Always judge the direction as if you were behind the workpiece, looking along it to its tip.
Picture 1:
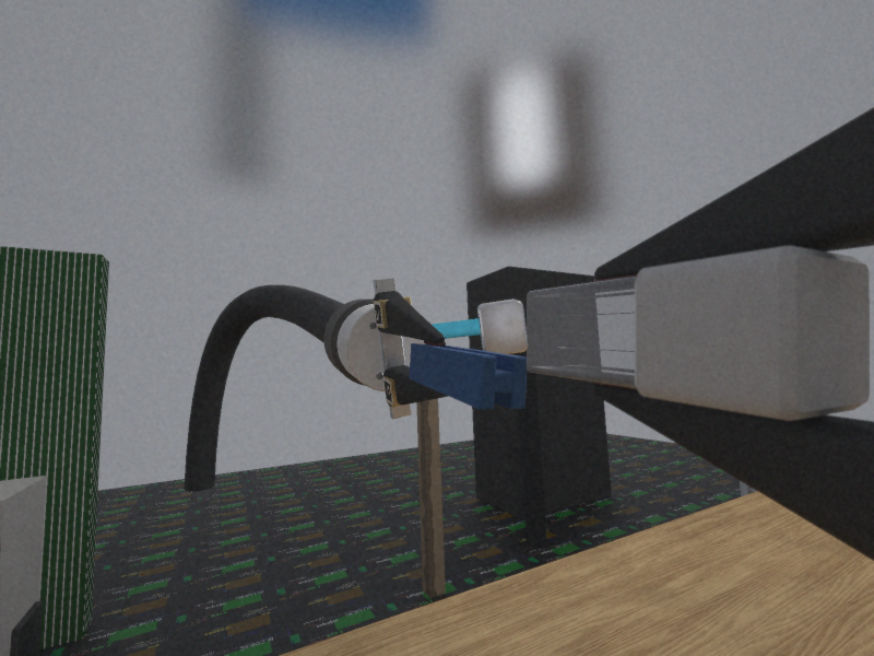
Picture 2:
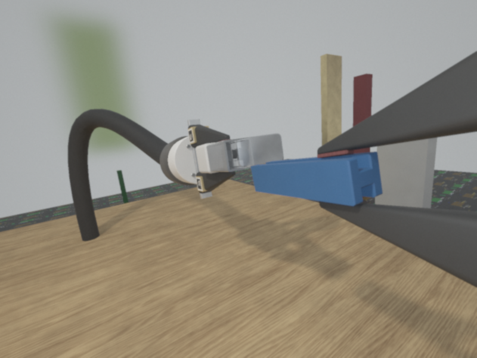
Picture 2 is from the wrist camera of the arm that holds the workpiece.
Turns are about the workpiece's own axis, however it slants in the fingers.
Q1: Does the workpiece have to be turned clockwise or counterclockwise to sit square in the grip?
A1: Clockwise
